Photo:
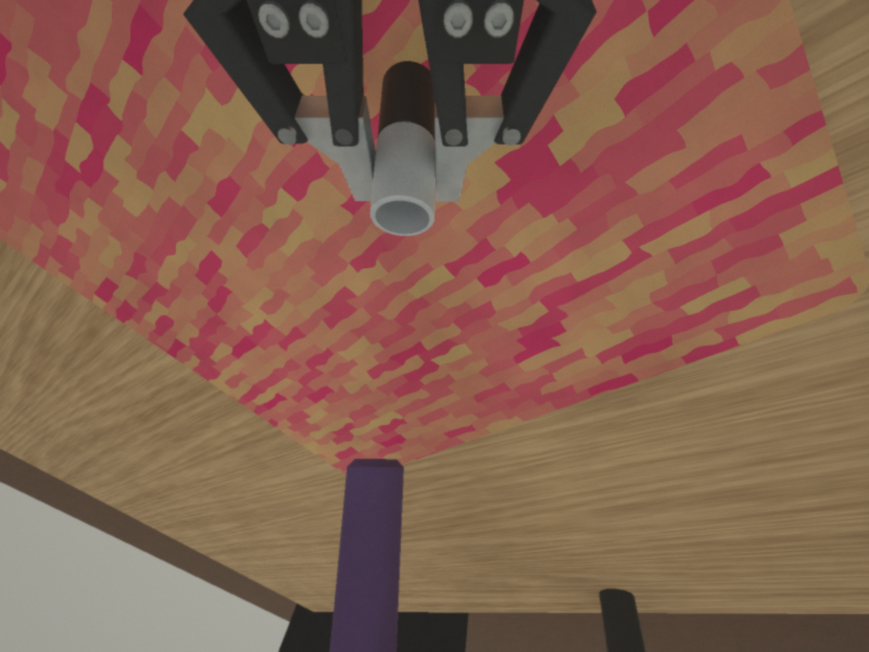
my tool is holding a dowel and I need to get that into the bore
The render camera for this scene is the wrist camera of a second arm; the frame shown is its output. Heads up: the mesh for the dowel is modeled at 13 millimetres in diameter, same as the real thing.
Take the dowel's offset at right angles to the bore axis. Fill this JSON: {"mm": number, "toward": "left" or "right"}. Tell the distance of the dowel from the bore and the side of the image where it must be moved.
{"mm": 2.8, "toward": "right"}
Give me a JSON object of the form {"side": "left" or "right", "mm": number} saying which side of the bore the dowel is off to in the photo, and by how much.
{"side": "left", "mm": 2.8}
